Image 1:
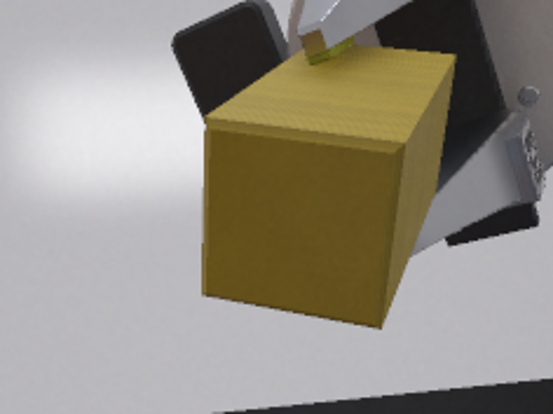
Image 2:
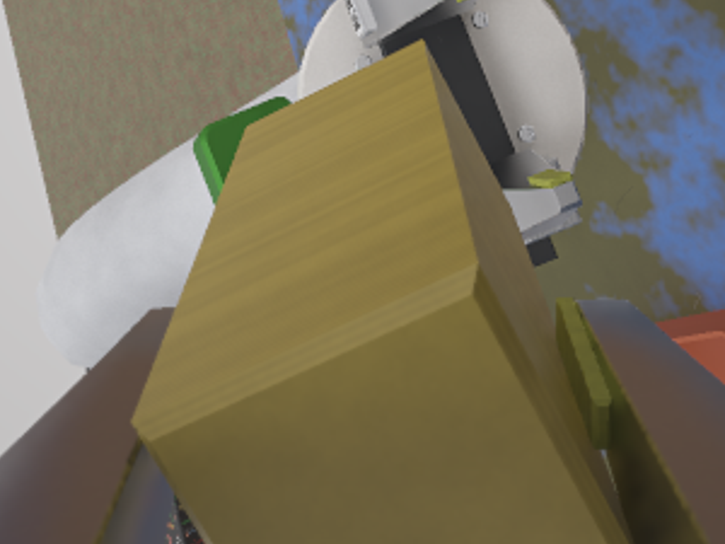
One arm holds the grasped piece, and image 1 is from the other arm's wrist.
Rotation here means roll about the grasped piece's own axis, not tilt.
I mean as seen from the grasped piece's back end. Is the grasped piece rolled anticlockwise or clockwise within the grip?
anticlockwise
